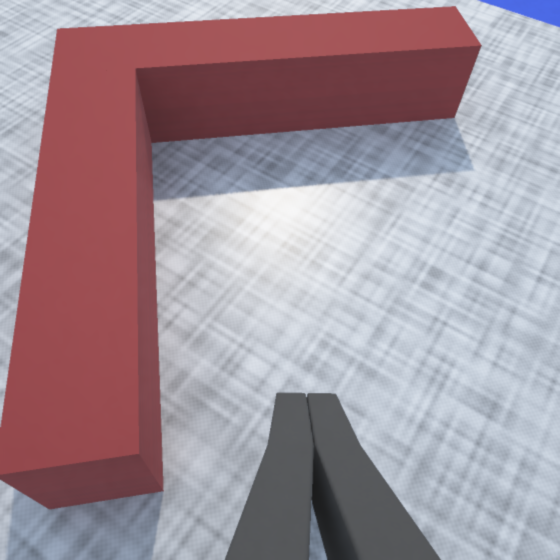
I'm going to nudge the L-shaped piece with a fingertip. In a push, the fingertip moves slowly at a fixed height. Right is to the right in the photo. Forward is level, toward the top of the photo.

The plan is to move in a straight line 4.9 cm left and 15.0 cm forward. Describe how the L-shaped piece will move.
It slides along with almost no turn.
